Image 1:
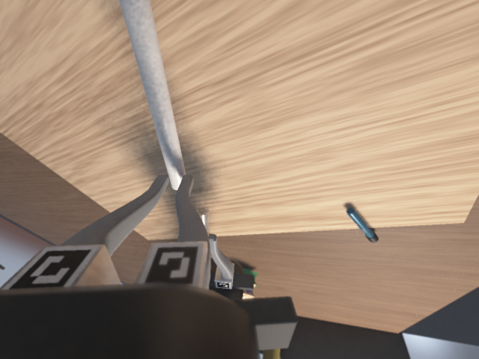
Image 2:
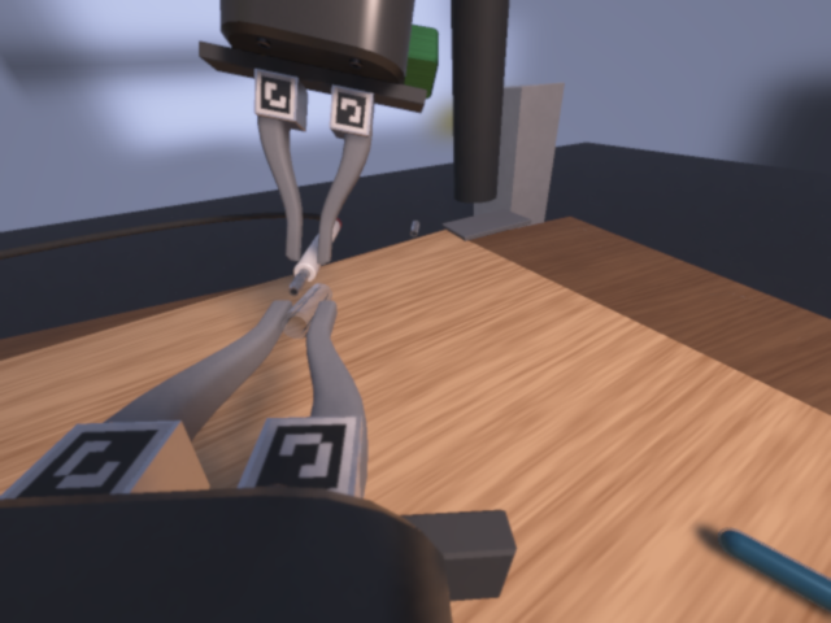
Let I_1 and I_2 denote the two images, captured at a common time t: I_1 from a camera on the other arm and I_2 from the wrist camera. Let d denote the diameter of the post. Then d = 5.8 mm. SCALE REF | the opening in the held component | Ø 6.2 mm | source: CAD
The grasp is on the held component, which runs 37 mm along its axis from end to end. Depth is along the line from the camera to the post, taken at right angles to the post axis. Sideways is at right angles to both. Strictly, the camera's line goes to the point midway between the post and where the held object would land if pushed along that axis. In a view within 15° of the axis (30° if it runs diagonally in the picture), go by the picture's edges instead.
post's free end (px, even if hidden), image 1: (184, 206)
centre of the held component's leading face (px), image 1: (201, 210)
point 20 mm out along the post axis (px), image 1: (189, 223)
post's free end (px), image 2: (293, 291)
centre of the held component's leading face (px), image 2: (321, 294)
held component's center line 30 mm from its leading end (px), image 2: (302, 317)
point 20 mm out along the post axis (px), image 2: (280, 314)
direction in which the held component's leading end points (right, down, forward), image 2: [-0.06, -0.32, 0.94]
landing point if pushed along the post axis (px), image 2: (322, 291)
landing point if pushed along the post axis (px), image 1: (201, 208)
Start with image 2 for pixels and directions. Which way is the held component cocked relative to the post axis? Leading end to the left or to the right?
right
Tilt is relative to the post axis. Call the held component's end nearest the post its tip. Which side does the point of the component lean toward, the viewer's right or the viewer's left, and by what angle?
The viewer's right, 6°
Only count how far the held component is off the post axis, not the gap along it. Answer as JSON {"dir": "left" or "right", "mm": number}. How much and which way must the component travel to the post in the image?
{"dir": "left", "mm": 10}
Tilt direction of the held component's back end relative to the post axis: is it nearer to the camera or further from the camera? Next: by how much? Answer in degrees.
nearer, 8 degrees
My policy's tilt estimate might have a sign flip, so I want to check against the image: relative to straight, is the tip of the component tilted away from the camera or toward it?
The tip is tilted away from the camera.
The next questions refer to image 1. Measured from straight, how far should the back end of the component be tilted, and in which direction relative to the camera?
9°, away from the camera
